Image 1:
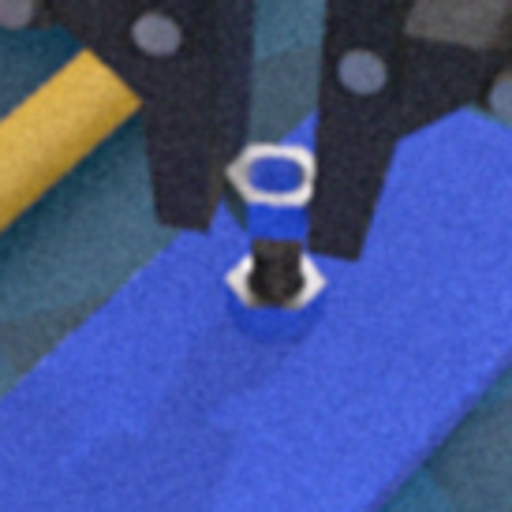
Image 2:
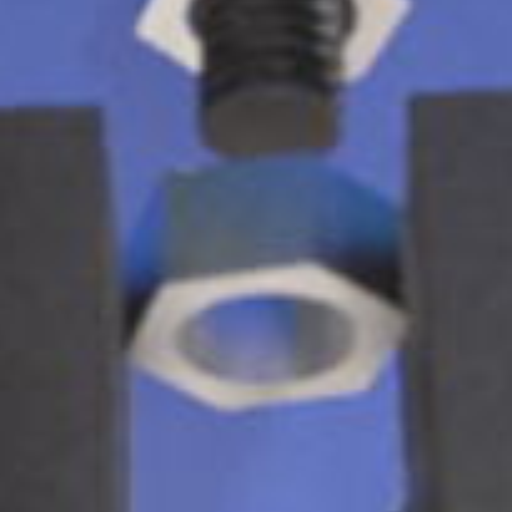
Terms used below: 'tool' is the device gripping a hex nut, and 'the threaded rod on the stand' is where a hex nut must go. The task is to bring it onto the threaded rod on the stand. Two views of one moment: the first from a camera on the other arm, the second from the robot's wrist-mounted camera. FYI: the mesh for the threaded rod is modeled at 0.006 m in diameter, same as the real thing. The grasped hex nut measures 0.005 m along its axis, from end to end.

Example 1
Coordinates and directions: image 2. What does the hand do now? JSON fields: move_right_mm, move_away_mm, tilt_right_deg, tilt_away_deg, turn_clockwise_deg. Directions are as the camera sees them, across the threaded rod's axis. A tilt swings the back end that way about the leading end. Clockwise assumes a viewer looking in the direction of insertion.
{"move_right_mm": 0.3, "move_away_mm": 0.0, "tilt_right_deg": -2, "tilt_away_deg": 0, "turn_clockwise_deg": 0}
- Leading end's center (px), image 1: (274, 212)
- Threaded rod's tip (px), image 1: (276, 242)
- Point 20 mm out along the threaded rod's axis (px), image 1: (278, 91)
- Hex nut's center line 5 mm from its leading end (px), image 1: (276, 175)
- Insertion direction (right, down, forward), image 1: [-0.03, 0.68, 0.74]
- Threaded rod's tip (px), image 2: (271, 132)
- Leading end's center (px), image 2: (263, 222)
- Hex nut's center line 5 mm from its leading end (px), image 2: (267, 337)
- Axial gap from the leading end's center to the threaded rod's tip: 4 mm
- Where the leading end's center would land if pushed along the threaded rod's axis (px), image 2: (263, 132)
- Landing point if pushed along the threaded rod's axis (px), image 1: (273, 241)
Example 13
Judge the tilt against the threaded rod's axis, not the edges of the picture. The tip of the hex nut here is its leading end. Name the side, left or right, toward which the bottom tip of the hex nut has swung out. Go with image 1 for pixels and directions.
left
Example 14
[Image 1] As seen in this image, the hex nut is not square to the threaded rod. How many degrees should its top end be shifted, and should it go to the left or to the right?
2 degrees, to the left
